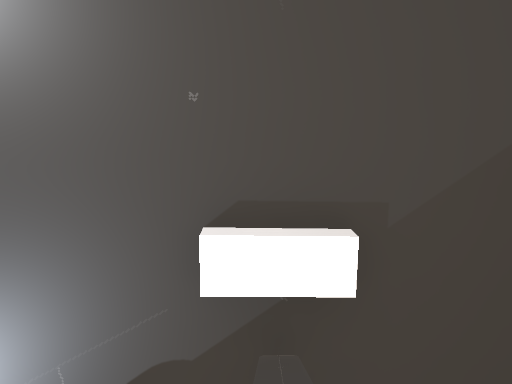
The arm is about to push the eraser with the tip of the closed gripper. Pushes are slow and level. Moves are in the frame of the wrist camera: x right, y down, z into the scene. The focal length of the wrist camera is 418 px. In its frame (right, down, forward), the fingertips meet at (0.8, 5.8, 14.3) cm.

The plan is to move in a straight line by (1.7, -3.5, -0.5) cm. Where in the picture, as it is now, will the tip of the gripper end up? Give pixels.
(331, 260)

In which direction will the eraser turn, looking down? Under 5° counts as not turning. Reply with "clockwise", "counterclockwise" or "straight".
counterclockwise
